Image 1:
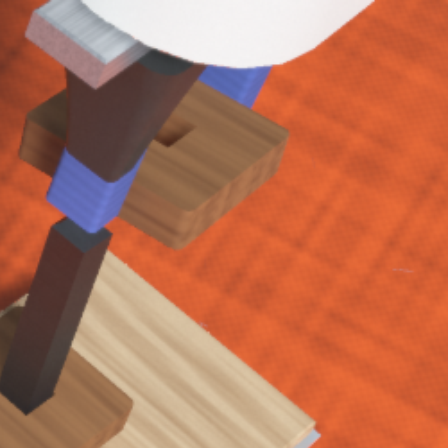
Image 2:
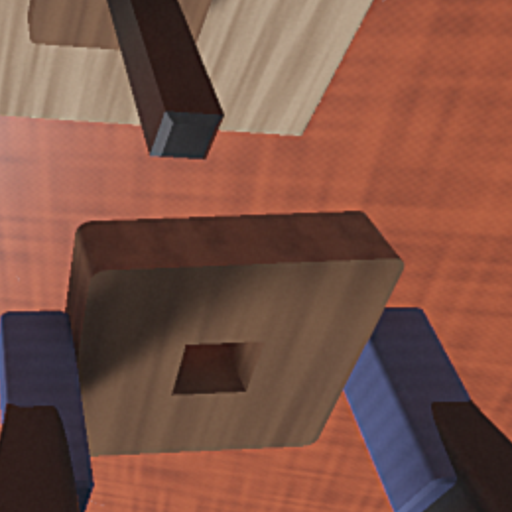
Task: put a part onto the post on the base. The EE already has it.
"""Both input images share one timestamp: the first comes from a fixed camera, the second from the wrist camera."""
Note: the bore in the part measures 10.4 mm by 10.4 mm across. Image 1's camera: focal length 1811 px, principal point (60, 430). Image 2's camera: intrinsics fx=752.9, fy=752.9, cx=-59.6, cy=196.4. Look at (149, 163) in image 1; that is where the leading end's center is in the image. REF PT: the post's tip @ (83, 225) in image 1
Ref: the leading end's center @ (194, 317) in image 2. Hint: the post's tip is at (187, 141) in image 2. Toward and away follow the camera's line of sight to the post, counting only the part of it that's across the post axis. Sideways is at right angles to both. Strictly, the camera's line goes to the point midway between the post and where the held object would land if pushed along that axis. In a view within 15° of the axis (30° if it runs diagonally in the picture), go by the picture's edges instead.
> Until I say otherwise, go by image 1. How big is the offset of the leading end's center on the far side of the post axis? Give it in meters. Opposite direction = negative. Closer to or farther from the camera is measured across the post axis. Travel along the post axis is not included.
-0.0062
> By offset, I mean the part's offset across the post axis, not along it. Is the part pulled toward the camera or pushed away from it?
pulled
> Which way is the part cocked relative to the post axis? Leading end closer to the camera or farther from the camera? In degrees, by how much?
6 degrees closer
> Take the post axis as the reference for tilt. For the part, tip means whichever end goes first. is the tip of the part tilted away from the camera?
no
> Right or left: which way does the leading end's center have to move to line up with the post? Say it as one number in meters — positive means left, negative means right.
0.0081
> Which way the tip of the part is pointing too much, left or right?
It points too much to the right.
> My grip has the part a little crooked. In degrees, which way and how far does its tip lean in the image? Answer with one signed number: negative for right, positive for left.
-5°
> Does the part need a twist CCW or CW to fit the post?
It needs a 5° twist CW.
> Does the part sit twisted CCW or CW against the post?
It sits twisted 5° CCW.
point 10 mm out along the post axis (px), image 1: (95, 191)
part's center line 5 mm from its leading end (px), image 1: (155, 142)
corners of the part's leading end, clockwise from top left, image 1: (13, 156), (124, 82), (280, 171), (177, 253)
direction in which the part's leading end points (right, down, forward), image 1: [-0.19, 0.70, 0.69]
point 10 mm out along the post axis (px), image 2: (202, 184)
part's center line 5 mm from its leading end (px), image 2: (206, 344)
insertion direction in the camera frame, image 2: [0.02, -0.70, 0.71]
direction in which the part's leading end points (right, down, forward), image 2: [-0.05, -0.61, 0.79]
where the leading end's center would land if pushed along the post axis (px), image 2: (158, 186)
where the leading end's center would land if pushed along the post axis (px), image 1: (113, 258)
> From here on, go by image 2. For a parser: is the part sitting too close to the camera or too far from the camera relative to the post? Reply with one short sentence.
It is too far from the camera.
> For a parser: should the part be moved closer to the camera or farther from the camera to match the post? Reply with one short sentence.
It should be moved closer to the camera.
